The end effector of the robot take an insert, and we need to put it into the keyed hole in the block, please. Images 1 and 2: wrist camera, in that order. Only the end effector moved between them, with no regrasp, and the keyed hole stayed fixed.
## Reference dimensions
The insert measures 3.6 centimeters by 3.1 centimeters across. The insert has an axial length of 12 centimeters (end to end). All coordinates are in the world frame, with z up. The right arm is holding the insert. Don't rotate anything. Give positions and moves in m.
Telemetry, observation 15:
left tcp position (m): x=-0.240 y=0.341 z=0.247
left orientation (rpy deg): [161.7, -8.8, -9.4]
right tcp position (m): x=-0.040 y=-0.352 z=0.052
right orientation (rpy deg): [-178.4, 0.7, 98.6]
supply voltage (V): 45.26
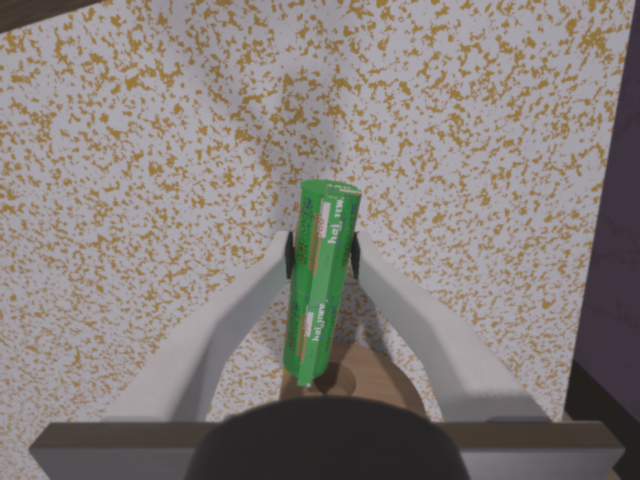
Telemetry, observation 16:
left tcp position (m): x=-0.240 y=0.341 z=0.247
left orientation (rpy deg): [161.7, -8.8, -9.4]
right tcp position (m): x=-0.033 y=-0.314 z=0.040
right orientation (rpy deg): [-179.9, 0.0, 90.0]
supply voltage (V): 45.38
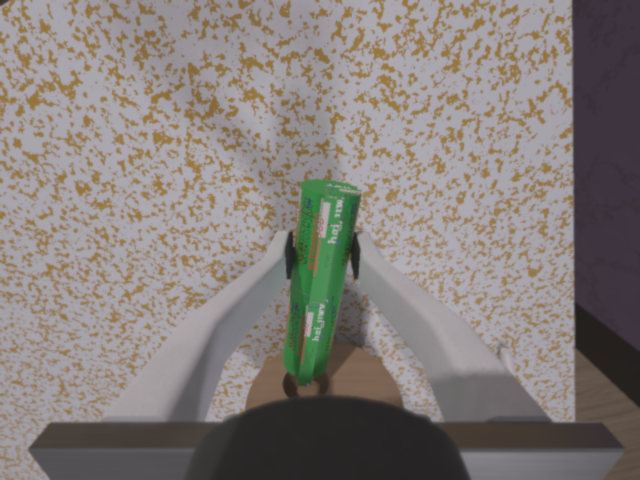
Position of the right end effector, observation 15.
x=-0.040 y=-0.352 z=0.052
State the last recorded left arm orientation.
[161.7, -8.8, -9.4]
